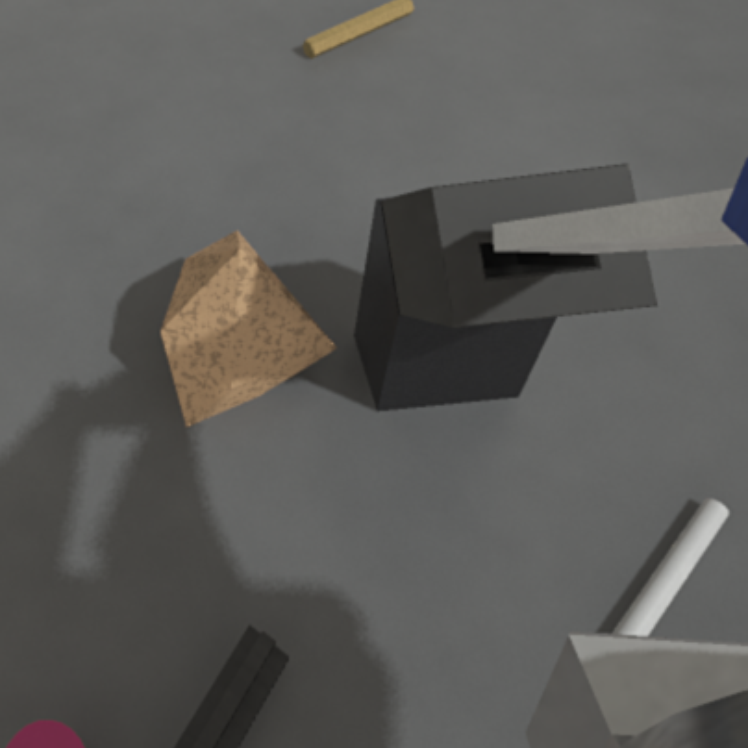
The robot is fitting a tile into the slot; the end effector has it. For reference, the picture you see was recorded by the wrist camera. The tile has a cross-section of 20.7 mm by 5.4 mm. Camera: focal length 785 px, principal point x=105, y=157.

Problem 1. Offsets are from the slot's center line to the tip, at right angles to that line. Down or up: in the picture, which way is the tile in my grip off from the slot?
up
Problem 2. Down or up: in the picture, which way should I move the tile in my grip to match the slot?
down
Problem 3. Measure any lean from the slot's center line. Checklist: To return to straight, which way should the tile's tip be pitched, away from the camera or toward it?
The tip should be pitched 6° away from the camera.
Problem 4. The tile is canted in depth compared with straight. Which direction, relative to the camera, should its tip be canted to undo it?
Away from the camera
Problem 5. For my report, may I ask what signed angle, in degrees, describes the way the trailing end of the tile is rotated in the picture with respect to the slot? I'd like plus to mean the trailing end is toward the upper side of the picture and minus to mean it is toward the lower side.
+2°
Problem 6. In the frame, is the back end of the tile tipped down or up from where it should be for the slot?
up
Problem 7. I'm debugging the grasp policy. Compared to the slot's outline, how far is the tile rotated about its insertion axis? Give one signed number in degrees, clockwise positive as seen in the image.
8°
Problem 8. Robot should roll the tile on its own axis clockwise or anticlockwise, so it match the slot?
anticlockwise
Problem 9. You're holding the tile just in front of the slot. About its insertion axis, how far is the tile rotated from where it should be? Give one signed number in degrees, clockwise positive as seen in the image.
+8°
